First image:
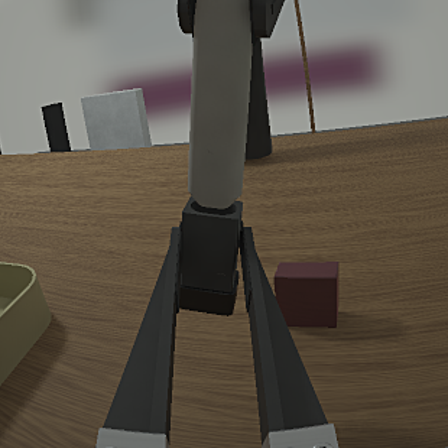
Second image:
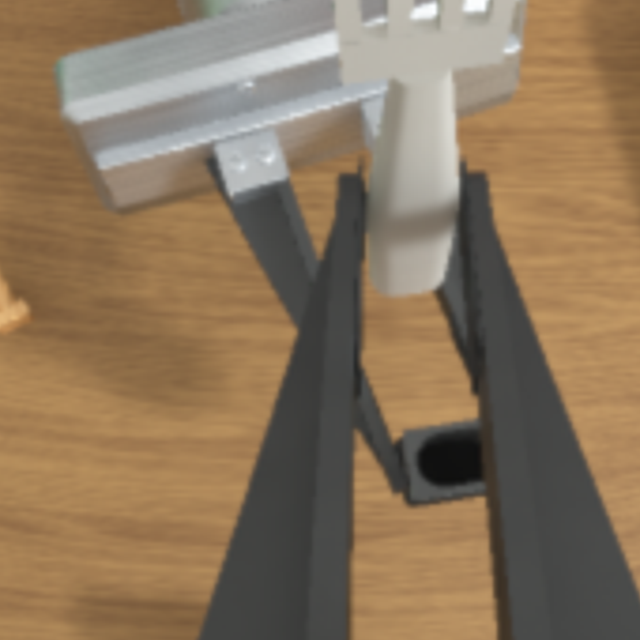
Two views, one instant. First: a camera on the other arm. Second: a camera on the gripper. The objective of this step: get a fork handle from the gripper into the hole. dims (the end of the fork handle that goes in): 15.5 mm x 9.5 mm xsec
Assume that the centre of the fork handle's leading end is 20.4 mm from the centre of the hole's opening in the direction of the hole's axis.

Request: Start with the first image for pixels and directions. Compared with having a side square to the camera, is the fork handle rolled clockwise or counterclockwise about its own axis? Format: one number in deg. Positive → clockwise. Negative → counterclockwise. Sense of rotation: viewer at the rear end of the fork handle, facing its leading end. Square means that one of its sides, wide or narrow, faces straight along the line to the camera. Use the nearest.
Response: 8
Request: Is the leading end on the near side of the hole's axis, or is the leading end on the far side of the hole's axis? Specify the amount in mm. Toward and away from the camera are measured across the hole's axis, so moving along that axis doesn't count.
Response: 39.2 mm to the near side
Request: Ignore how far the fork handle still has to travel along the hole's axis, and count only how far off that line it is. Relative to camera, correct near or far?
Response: Far
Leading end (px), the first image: [213, 203]
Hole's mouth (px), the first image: [213, 206]
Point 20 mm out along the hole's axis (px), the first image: [216, 160]
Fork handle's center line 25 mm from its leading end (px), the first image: [218, 118]
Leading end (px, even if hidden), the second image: [406, 276]
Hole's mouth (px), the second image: [459, 457]
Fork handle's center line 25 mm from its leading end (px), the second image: [409, 246]
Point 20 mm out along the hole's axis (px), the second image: [465, 452]
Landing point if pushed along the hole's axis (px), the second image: [405, 297]
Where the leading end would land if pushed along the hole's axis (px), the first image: [210, 261]
